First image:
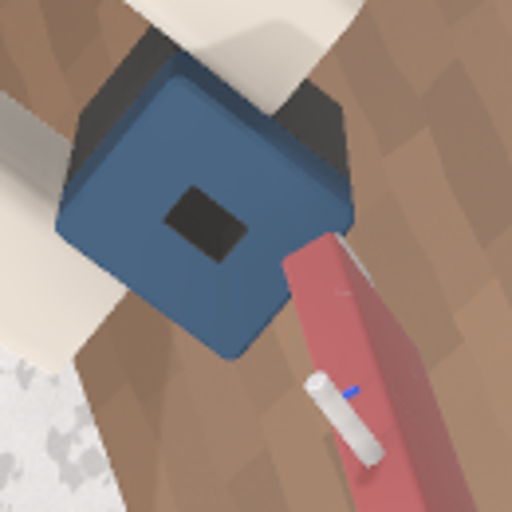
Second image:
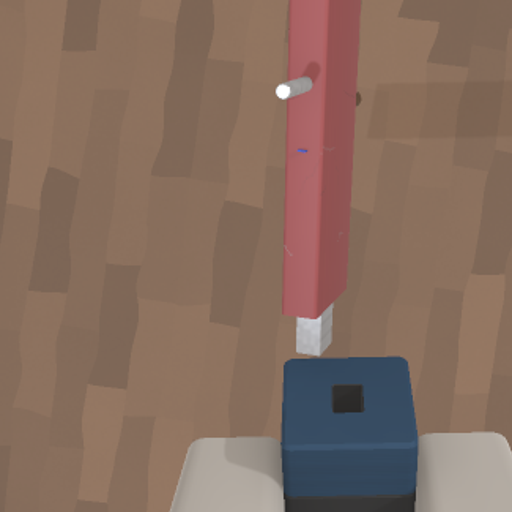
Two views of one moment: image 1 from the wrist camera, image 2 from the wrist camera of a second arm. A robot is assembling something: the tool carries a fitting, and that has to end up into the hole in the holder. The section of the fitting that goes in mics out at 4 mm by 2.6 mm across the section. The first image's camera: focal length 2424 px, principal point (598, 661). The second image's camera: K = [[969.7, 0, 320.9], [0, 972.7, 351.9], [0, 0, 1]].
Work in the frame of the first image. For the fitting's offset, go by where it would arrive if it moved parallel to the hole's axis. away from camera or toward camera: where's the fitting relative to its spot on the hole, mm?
away from camera, 2.3 mm
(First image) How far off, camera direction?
2.3 mm too far from the camera.
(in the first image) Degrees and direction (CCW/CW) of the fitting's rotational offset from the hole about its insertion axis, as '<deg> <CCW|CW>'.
18 CW
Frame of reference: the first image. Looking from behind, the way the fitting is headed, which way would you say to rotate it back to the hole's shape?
Counterclockwise.
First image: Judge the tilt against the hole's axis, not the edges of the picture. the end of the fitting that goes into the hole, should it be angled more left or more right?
right
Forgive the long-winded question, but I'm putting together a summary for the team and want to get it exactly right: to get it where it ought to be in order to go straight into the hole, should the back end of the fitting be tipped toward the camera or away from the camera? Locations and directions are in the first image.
Toward
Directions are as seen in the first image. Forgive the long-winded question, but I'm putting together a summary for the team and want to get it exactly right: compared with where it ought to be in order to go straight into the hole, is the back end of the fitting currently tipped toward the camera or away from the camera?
Away
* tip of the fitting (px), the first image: (337, 264)
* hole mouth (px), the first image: (205, 224)
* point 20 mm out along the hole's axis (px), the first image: (199, 342)
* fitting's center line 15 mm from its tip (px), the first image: (381, 396)
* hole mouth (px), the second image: (347, 398)
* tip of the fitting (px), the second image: (313, 347)
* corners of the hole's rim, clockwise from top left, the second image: (332, 384), (361, 384), (363, 411), (333, 412)
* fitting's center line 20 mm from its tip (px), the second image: (320, 156)
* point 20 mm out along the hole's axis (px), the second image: (346, 217)
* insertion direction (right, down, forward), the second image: [0.02, 0.81, 0.58]
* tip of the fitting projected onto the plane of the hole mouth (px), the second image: (313, 352)
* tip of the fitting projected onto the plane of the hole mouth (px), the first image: (336, 261)
